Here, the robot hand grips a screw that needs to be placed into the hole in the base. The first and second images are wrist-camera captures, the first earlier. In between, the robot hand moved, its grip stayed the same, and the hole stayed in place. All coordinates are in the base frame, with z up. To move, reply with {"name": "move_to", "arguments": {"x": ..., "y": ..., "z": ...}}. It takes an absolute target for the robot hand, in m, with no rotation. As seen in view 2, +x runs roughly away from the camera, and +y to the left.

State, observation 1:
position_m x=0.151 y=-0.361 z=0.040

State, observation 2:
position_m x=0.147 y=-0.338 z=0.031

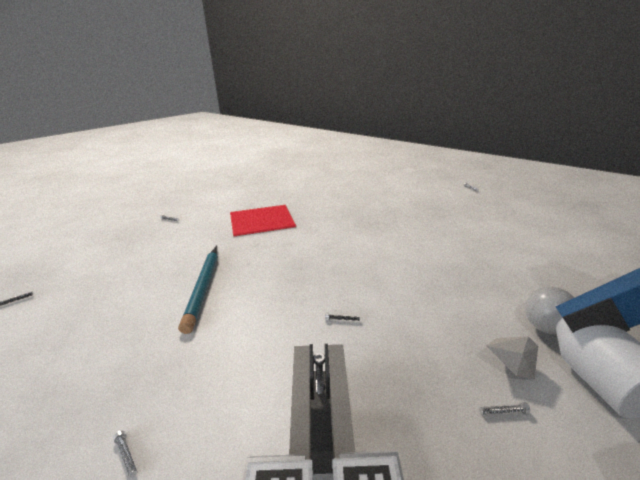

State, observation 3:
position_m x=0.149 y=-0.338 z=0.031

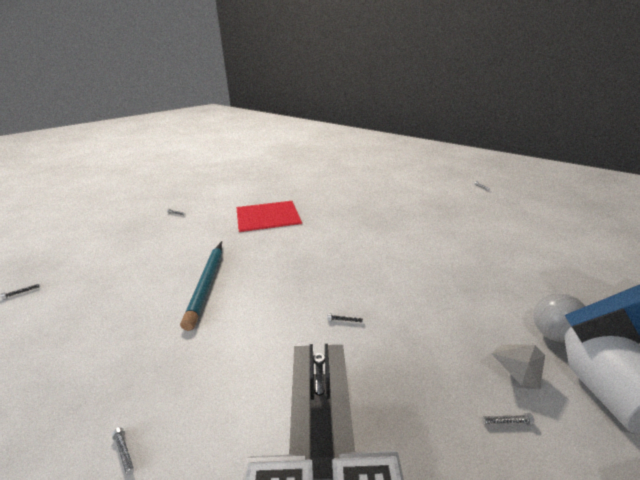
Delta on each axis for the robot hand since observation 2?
x=0.002 y=0.000 z=0.000
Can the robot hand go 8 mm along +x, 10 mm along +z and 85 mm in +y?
{"name": "move_to", "arguments": {"x": 0.157, "y": -0.253, "z": 0.041}}
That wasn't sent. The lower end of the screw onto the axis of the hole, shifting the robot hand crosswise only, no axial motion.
{"name": "move_to", "arguments": {"x": 0.149, "y": -0.338, "z": 0.031}}
